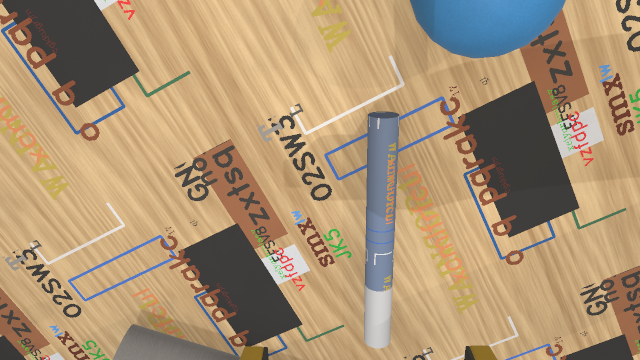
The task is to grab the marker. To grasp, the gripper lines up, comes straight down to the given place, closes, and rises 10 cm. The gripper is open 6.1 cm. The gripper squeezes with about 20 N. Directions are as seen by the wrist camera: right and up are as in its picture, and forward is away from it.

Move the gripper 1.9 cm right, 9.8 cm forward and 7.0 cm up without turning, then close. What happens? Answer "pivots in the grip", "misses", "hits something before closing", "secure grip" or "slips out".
secure grip
